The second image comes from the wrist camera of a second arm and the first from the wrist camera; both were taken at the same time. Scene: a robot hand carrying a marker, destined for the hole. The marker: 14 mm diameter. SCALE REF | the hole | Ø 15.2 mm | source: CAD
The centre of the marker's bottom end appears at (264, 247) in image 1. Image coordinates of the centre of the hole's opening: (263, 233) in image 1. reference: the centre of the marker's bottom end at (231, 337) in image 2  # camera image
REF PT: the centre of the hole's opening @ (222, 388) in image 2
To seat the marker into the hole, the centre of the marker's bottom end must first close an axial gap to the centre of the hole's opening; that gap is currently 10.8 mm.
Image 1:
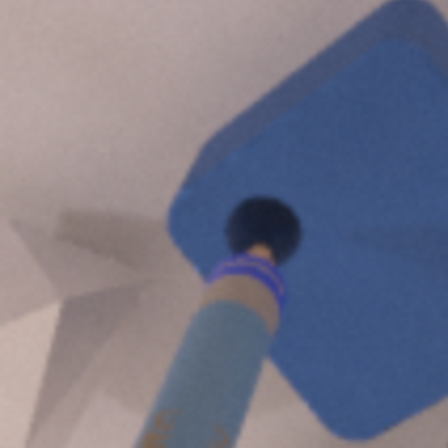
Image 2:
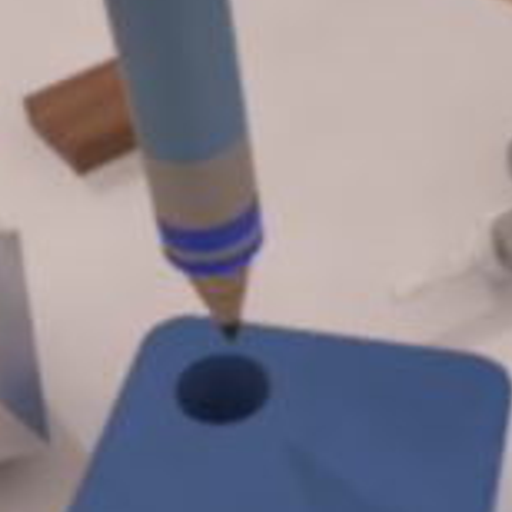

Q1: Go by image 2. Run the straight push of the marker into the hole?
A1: Not yet. Tilt the marker's tail end 3° to the right, pivoting on its leading end. Shift the marker 2.3 mm to the left and 0.6 mm further from the camera. Then guide it straight in.
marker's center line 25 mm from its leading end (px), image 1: (239, 310)
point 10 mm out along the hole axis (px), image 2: (216, 340)
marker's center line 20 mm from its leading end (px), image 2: (210, 225)
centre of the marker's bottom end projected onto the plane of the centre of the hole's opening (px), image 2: (238, 389)
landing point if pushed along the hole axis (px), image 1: (272, 225)

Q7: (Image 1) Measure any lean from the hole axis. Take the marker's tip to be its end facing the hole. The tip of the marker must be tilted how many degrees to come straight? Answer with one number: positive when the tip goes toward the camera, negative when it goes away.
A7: -3°
